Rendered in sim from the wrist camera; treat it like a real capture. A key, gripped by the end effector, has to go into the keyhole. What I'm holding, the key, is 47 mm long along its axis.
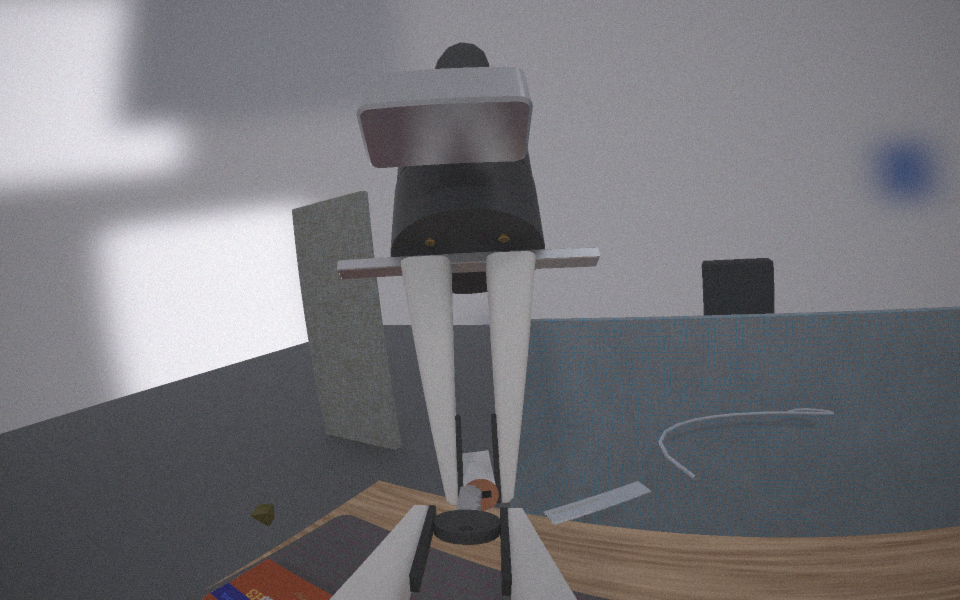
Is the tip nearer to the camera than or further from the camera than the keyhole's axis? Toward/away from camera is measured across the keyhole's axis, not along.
nearer
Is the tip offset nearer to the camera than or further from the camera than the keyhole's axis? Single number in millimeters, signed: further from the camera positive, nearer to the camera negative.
-5.1
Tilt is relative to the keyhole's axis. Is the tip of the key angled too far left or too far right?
Too far right
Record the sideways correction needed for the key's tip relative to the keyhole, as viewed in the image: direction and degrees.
Left, 3°
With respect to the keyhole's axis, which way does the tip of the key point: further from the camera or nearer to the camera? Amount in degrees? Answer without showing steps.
6 degrees further
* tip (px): [471, 488]
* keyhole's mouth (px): [480, 495]
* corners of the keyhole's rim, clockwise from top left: [469, 492], [491, 490], [491, 497], [470, 499]
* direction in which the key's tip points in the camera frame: [0.02, 0.10, 0.99]
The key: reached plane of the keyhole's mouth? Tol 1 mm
no
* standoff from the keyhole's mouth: 4.1 mm
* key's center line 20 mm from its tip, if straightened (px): [473, 511]
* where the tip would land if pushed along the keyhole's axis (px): [471, 483]
